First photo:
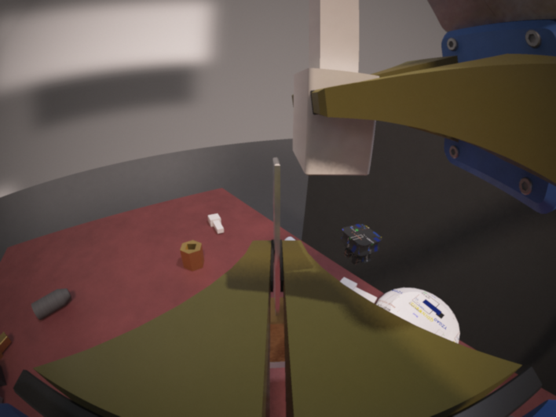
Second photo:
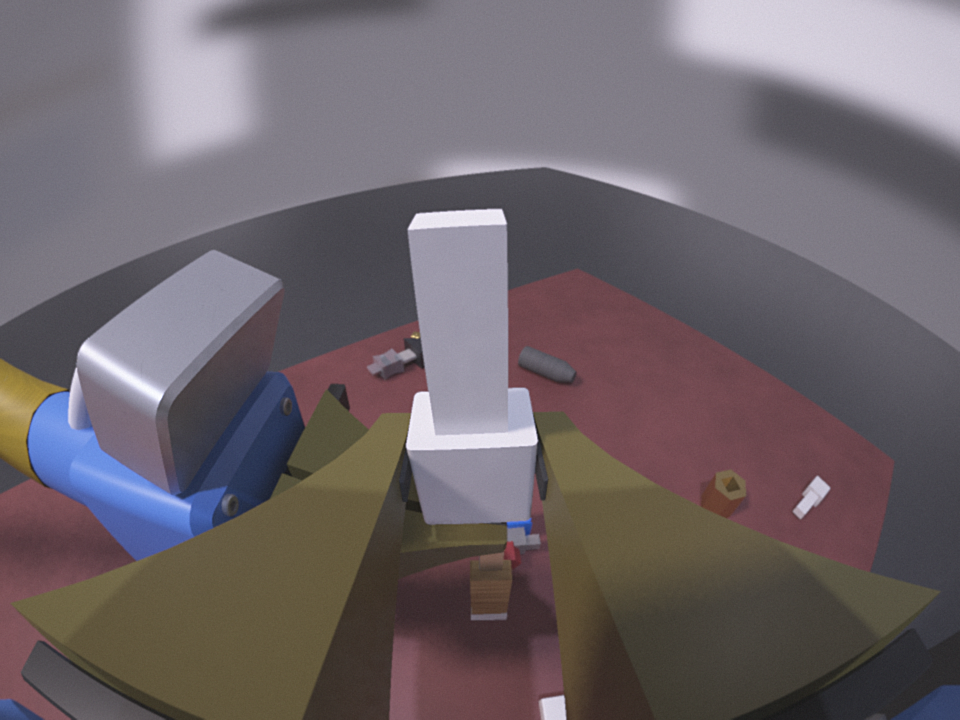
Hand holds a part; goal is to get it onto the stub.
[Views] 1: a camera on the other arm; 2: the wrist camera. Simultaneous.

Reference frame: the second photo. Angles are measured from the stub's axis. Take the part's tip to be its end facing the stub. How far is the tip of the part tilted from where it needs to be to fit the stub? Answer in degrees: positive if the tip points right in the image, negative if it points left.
+3°
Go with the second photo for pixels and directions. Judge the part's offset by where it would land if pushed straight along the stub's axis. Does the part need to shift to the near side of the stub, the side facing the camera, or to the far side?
far
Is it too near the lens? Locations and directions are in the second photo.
Yes
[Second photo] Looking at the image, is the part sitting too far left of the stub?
Yes
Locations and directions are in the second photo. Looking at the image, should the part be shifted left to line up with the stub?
No
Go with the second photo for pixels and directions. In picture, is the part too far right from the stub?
No
